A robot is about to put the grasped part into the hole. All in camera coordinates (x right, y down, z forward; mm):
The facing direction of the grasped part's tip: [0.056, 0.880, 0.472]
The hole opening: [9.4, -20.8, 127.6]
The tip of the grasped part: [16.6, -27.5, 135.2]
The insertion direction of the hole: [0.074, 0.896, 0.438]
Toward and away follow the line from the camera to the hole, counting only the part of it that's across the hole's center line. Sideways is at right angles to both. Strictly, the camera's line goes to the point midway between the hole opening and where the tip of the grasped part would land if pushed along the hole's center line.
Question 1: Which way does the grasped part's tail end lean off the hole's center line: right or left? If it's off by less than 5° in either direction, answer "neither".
neither

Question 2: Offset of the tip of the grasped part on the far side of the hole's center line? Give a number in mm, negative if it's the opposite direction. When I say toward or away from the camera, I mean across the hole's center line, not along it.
+10.4

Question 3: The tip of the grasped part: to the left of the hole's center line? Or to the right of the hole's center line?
right

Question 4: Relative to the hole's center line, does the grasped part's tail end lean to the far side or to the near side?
near side
